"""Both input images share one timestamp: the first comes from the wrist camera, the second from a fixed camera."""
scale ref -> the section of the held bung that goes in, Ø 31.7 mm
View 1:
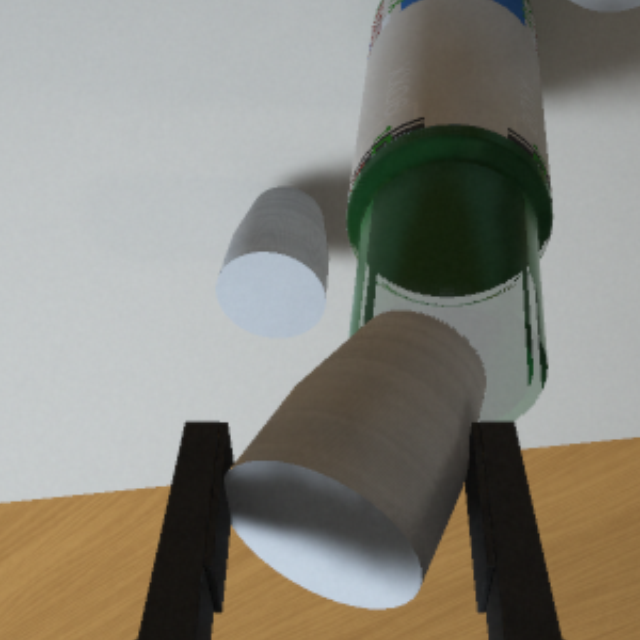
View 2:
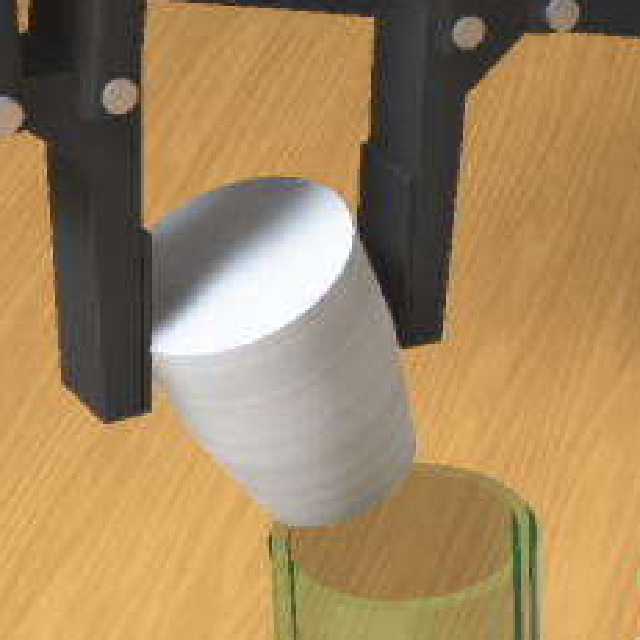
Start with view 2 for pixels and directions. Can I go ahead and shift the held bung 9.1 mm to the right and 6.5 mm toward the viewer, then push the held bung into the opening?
No. Swing the held bung's tail end 17° to the right and 12° away from the viewer, pivoting on its leading end. Then make that move, and slide it straight in.
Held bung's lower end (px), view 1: x=421, y=365
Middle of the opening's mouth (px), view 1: x=445, y=373
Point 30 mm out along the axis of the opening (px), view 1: x=442, y=500
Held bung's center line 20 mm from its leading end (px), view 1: x=373, y=446
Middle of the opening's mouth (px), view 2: x=403, y=534
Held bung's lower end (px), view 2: x=335, y=462
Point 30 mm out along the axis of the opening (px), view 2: x=396, y=352
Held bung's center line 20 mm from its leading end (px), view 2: x=284, y=365
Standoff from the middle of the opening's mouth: 8.5 mm
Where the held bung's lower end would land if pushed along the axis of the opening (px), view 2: x=337, y=513
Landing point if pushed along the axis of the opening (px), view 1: x=422, y=331
